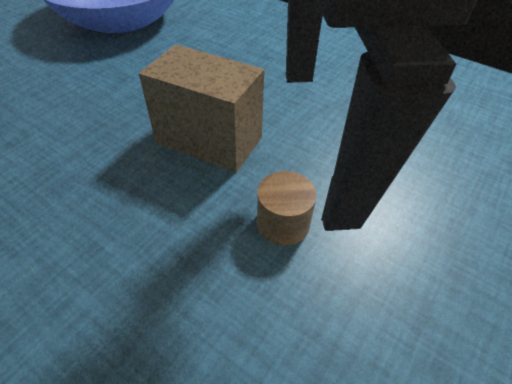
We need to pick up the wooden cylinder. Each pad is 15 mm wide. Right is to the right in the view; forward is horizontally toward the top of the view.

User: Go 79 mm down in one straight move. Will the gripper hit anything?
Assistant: Yes.
